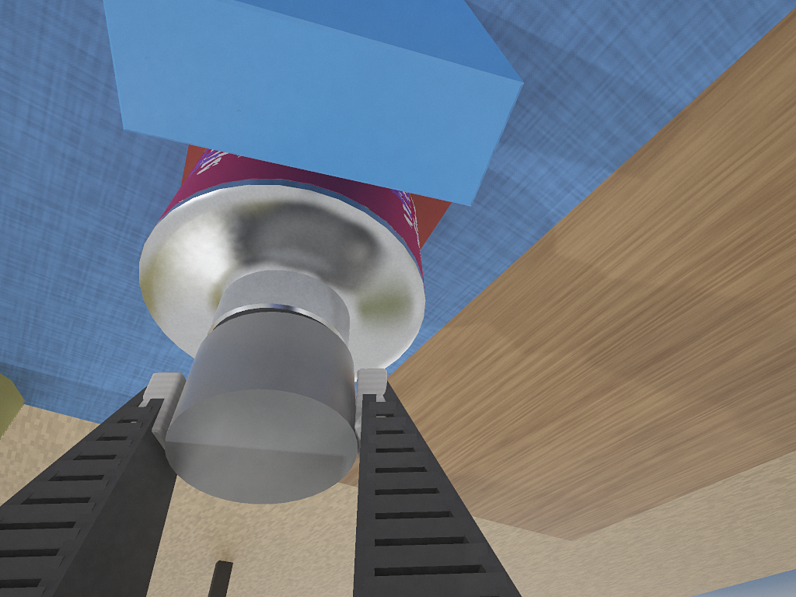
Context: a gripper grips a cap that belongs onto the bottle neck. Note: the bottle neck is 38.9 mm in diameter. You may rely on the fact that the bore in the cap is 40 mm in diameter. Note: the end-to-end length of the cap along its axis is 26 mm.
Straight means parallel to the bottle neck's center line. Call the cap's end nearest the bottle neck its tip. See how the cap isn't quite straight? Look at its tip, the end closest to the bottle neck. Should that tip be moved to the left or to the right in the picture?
Right

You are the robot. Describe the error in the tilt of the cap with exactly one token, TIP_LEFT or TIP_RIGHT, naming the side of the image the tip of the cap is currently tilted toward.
TIP_LEFT

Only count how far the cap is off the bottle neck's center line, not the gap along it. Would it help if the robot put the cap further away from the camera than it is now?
No

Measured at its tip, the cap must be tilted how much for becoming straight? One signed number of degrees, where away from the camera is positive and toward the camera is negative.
-8°

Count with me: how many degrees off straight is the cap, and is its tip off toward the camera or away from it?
8 degrees, away from the camera.

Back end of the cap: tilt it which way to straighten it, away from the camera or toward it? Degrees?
Away from the camera, 8°

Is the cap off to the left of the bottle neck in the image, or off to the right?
It's off to the right.
